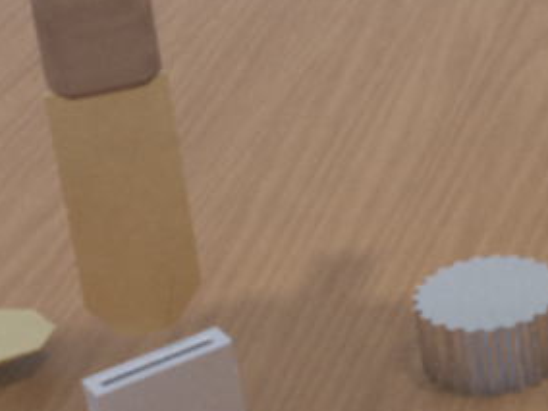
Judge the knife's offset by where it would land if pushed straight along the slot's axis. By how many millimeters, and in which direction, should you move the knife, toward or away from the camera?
1.5 mm toward the camera

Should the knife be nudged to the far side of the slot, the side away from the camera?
No

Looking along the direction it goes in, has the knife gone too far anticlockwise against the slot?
No

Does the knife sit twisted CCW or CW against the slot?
It sits twisted 15° CW.

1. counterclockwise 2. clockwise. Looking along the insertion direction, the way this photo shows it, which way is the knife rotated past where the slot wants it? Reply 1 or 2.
2
